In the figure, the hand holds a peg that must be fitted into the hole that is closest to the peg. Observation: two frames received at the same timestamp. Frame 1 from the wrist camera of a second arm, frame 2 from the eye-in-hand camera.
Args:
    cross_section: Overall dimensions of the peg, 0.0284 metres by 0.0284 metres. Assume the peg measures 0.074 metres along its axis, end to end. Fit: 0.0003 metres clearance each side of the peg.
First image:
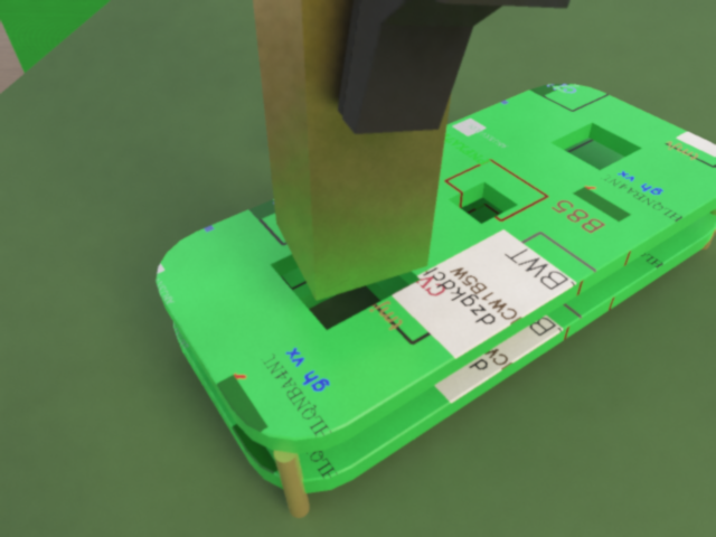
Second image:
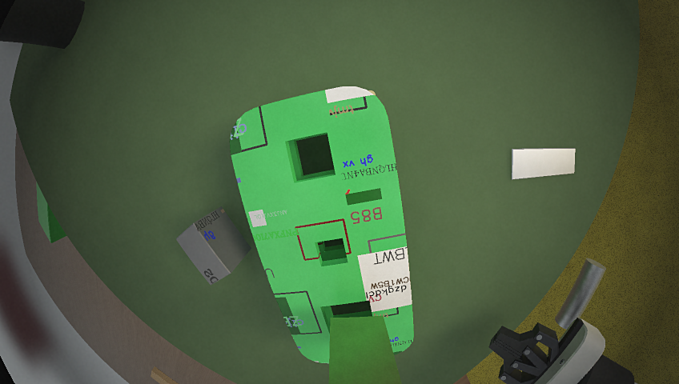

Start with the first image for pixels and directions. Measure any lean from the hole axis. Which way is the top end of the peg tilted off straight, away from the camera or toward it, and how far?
Toward the camera, 2 degrees
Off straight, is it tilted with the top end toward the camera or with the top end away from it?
Top toward
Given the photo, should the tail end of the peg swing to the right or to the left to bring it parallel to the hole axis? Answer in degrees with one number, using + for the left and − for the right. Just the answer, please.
+3
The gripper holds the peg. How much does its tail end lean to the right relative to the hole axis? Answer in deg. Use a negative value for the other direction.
+3
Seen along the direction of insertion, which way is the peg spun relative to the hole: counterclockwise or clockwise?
It's spun clockwise.
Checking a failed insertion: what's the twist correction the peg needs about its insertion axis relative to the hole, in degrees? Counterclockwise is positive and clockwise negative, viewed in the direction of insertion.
11°
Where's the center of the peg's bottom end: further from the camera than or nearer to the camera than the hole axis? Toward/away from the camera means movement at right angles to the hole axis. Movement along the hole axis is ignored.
nearer
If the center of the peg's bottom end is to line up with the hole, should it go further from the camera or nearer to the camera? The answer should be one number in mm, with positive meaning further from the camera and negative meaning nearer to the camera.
+4
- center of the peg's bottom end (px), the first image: (349, 244)
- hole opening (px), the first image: (343, 271)
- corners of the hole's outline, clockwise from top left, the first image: (269, 264), (358, 222), (421, 279), (326, 330)
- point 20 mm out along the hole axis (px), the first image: (338, 212)
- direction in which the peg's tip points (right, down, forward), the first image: [-0.02, 0.70, 0.71]
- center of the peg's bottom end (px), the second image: (356, 335)
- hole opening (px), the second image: (349, 321)
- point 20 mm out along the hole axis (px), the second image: (349, 344)
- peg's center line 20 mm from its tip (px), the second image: (359, 360)
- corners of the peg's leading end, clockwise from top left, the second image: (330, 317), (383, 315), (379, 349), (332, 351)
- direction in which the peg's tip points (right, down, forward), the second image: [-0.05, -0.18, 0.98]
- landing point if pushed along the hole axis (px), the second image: (356, 320)
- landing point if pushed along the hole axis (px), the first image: (352, 281)
